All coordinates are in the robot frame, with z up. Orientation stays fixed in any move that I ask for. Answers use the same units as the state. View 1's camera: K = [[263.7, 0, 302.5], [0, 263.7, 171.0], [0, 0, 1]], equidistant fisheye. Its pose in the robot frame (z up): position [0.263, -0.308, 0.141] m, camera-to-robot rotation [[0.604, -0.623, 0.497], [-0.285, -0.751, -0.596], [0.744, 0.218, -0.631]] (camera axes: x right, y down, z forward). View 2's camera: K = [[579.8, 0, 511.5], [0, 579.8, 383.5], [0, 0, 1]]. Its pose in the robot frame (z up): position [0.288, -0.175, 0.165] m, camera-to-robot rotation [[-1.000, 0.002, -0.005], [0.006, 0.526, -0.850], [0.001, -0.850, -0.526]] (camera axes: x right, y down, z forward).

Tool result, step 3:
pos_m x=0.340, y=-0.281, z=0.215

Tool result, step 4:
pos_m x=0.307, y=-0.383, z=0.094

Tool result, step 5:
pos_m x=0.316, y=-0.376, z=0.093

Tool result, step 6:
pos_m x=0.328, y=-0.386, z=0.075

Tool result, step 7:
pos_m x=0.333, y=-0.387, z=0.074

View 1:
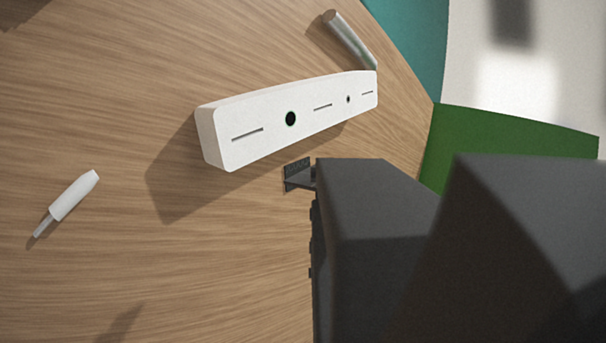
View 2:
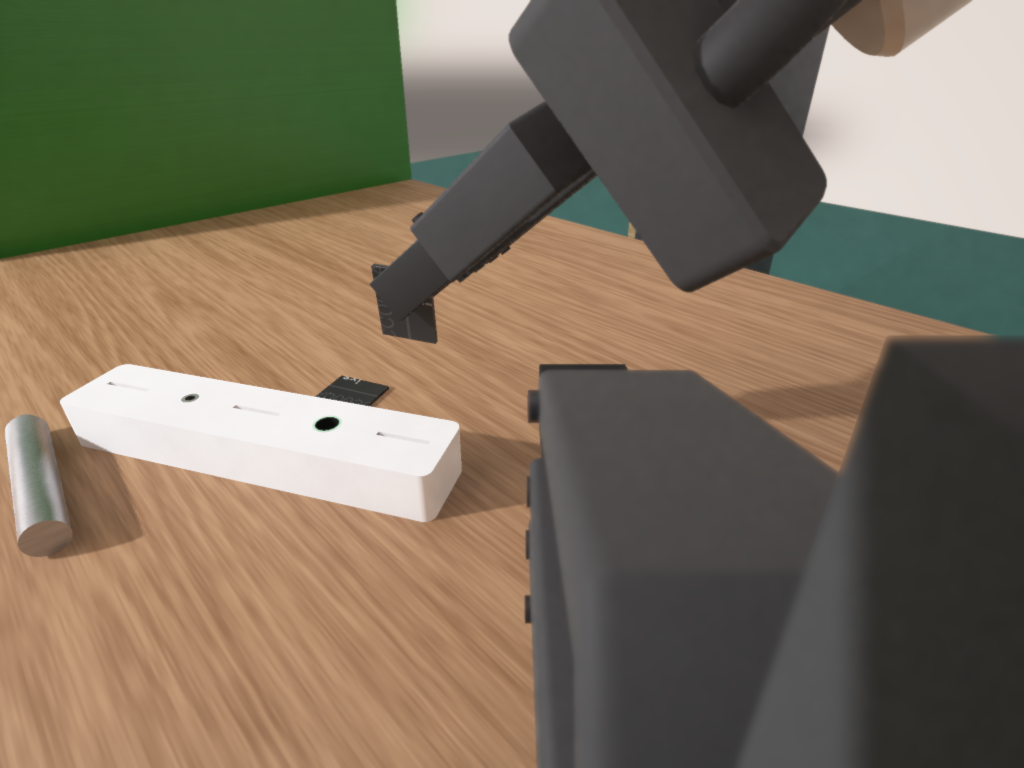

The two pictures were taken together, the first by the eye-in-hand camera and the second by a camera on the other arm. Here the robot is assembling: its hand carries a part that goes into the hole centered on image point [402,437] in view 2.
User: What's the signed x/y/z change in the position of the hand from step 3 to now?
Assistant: x=-0.007, y=-0.106, z=-0.141
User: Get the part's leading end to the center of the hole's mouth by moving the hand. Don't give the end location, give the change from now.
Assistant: x=0.004, y=0.015, z=-0.040
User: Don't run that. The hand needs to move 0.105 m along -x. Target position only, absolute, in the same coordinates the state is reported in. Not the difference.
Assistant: x=0.228, y=-0.387, z=0.074
